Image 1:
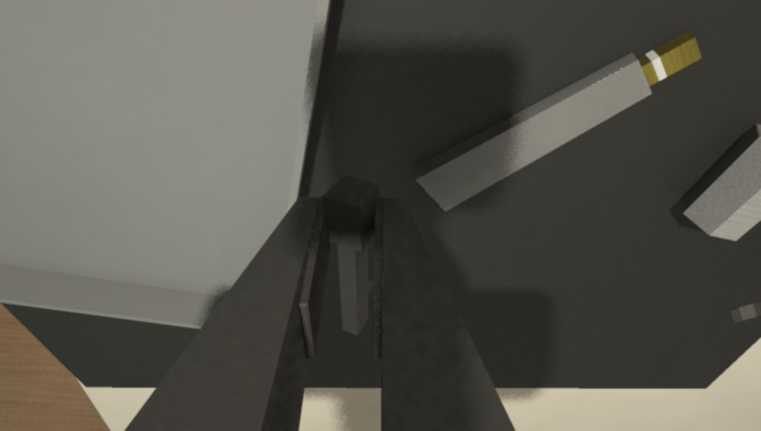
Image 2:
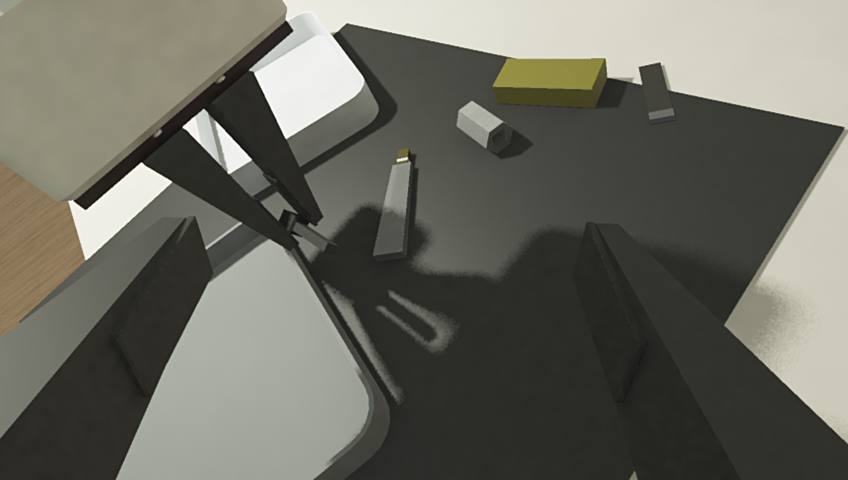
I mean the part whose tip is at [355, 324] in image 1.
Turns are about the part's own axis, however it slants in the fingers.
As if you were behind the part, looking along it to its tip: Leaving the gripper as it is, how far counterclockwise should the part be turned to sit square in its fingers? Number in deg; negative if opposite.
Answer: 24
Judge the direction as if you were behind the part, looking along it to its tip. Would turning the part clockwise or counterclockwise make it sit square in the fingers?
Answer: counterclockwise
